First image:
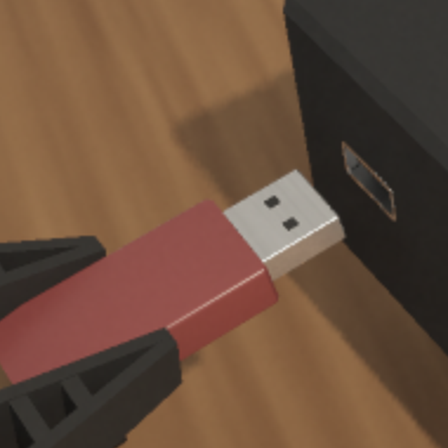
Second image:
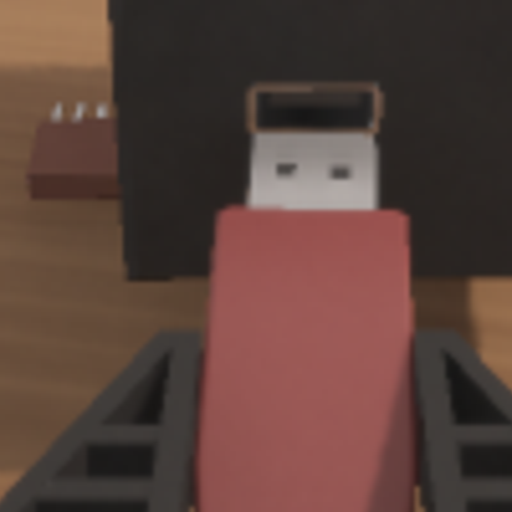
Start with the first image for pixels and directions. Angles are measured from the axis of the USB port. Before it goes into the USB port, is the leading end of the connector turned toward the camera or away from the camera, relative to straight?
toward
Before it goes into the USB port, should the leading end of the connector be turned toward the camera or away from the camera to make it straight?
away
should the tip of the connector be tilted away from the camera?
yes
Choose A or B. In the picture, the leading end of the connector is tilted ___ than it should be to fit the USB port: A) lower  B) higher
B
